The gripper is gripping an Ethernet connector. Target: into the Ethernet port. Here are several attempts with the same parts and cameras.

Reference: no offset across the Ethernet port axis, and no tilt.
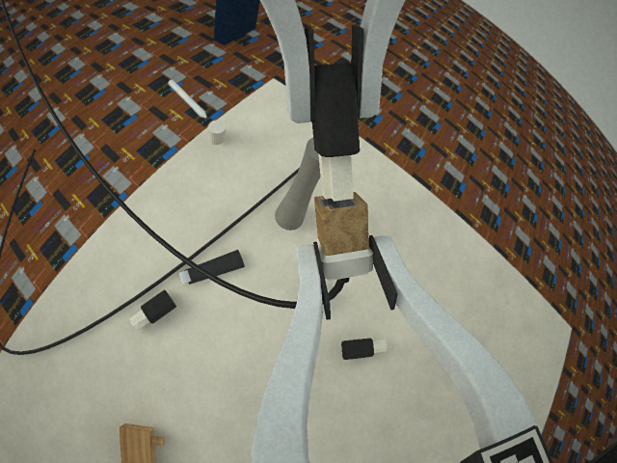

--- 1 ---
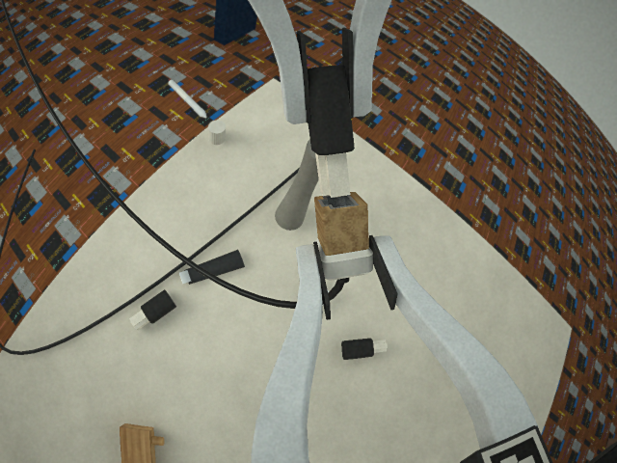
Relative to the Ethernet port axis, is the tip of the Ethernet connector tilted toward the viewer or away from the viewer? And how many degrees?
toward, 1°

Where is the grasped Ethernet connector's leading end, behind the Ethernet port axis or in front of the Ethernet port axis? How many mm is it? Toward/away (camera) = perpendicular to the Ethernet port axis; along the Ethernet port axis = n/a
behind, 4 mm

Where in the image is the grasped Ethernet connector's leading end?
(336, 192)

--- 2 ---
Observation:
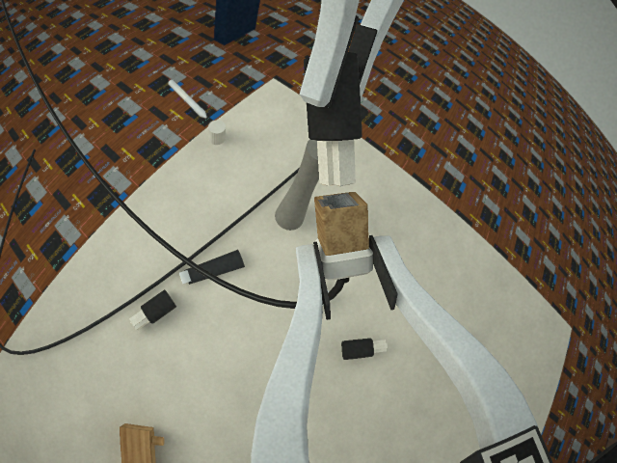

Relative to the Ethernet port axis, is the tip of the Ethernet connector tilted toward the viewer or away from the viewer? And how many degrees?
toward, 3°

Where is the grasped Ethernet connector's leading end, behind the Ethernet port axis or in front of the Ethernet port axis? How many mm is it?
behind, 2 mm

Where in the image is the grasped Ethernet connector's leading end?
(337, 182)

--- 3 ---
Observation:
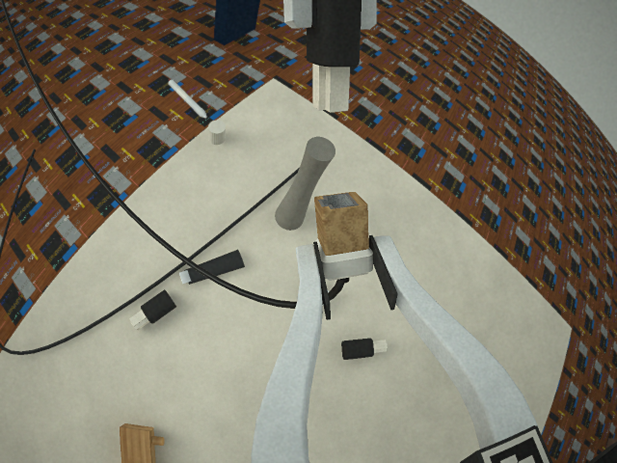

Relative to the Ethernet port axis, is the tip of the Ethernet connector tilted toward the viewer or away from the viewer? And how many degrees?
away, 13°

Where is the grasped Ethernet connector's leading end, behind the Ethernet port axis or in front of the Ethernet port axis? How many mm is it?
behind, 4 mm

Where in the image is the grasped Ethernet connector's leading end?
(331, 107)

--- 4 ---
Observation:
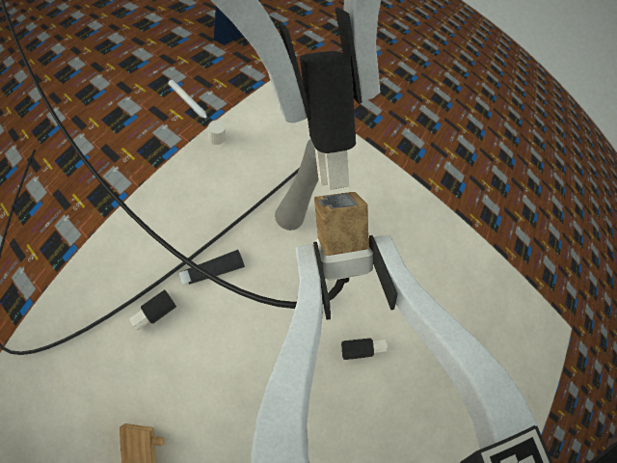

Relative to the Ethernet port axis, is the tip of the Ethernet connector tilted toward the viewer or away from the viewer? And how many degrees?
away, 17°

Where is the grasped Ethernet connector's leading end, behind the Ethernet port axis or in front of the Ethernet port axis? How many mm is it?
behind, 4 mm

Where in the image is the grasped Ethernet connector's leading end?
(335, 180)

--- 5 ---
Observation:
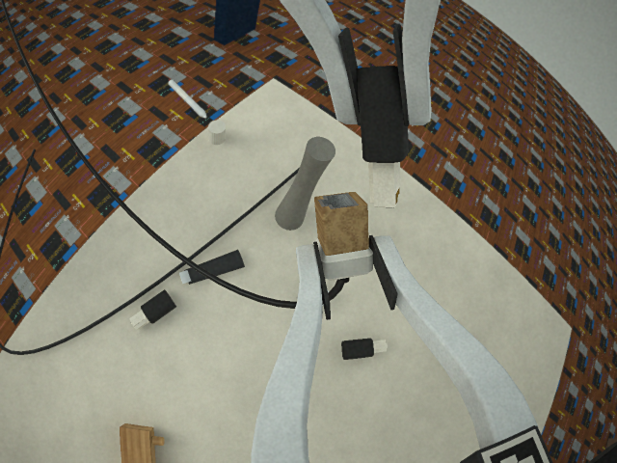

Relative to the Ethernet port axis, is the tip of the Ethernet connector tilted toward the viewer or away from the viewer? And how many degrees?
away, 1°

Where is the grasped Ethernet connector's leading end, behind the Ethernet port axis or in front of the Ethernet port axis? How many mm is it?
in front, 3 mm

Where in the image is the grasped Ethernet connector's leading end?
(388, 201)
